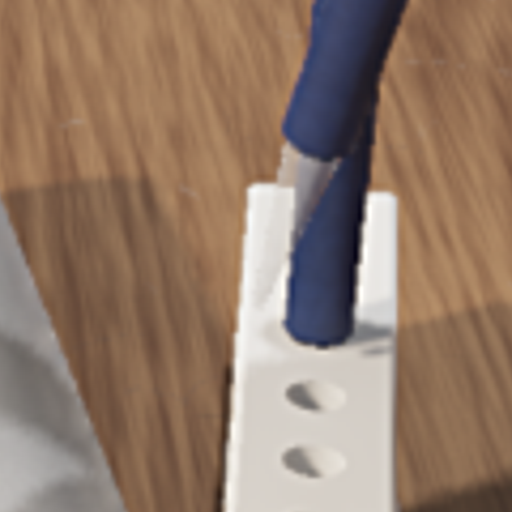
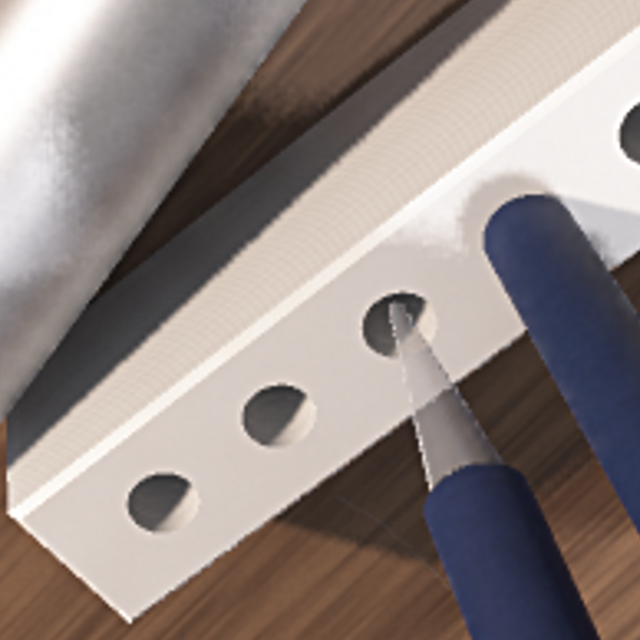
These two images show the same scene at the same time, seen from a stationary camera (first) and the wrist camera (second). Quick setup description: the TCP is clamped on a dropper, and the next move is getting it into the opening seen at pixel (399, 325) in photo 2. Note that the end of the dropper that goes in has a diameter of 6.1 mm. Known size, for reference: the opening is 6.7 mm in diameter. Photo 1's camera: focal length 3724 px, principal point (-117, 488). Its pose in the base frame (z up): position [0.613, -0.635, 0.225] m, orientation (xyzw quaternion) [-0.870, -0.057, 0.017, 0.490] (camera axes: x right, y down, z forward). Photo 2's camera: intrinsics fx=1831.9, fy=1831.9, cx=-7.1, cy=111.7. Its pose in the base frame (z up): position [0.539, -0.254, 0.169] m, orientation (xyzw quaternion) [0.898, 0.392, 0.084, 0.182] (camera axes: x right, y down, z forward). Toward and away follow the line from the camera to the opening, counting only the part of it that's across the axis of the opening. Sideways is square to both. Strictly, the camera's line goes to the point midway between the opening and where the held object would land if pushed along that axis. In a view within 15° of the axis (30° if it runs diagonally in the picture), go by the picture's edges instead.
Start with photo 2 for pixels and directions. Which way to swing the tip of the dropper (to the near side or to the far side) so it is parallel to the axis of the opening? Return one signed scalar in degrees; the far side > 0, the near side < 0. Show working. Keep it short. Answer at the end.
If it were straight, the dropper would be seen about 32° from end-on
It's seen about 45° from end-on
Its tail end leans 45 - 32 = 13° to the far side, so its tip points to the near side
So: +13
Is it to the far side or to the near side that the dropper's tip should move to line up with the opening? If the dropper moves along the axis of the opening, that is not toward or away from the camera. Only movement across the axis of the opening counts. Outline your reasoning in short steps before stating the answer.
Photo 2: tip at (395, 306), opening at (399, 325)
Photo 1: tip at (257, 305), opening at (315, 395)
Let g be the gap along the axis, d the offset away from photo 2's camera, and s the offset to the right in photo 2
s ≈ 0.3 mm
In photo 2 it looks -1.5 mm out along the axis: 0.53 g + 0.85 d = -1.5
In photo 1 it looks 9.1 mm out along the axis: 0.87 g - 0.14 d + 0.47 s = 9.1
Solving: g = 9.1 mm, d = -7.4 mm
So: Far side
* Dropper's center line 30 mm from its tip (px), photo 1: (341, 70)
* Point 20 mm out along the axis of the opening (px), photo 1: (332, 231)
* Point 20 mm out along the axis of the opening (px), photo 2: (452, 451)
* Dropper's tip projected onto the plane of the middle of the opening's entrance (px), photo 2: (374, 256)
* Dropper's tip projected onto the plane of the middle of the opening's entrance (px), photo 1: (250, 378)
